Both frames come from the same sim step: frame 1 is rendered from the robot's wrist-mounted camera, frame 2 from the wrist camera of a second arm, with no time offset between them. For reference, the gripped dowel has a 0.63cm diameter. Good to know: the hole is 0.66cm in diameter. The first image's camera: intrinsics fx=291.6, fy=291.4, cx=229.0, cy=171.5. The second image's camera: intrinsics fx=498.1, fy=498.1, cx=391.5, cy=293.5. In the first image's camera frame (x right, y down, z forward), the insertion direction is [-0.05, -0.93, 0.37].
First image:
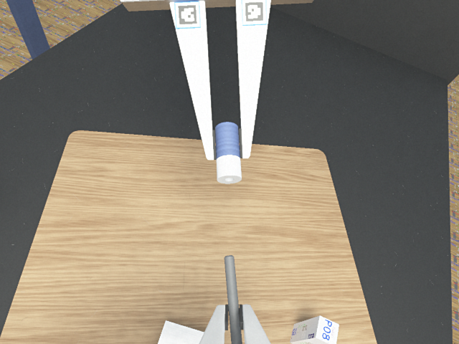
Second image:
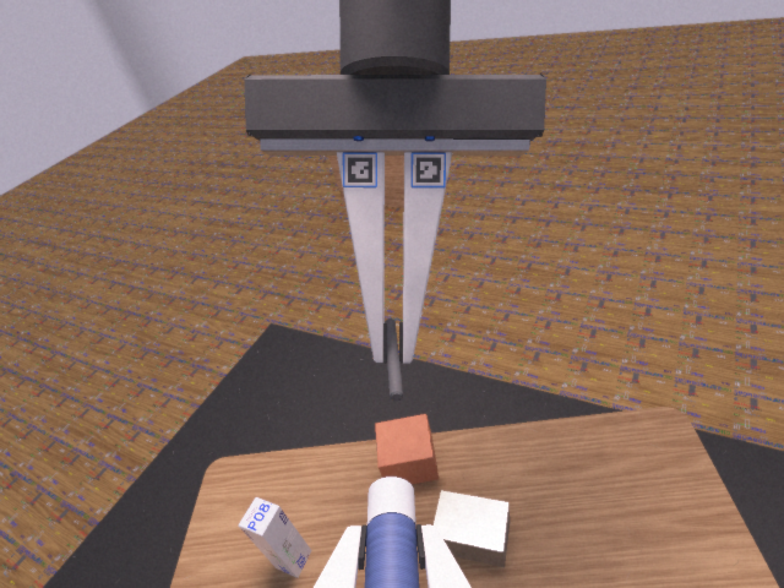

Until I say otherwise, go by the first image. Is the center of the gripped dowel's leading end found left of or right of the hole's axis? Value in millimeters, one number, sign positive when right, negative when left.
-2.8
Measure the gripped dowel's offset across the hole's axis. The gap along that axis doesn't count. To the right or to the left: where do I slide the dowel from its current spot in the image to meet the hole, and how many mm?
To the right, 2.8 mm
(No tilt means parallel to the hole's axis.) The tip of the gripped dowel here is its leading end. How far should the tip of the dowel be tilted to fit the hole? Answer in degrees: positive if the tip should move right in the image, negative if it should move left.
+2°
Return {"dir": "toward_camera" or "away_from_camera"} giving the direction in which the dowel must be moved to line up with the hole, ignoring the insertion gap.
{"dir": "away_from_camera"}
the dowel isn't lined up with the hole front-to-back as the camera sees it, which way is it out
forward, toward the camera
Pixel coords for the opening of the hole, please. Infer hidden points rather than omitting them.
(229, 179)
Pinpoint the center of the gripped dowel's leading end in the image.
(228, 255)
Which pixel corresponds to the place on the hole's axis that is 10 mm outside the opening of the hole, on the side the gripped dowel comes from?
(230, 193)
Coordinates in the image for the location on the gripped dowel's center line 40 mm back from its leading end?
(235, 326)
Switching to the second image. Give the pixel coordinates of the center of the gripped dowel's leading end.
(396, 397)
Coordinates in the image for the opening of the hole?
(391, 492)
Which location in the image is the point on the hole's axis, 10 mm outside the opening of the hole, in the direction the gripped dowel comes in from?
(391, 471)
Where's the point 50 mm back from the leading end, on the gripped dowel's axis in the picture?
(391, 337)
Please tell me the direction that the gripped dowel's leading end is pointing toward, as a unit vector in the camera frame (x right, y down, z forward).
[0.05, 0.49, -0.87]
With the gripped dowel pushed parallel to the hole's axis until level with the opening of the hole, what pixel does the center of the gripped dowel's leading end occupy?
(398, 489)
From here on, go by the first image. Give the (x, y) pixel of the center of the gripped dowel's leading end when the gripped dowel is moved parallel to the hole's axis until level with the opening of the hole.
(225, 179)
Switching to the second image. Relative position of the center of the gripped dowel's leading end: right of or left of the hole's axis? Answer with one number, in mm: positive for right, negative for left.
2.9
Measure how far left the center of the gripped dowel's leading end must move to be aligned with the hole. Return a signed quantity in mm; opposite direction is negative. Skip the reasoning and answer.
2.9
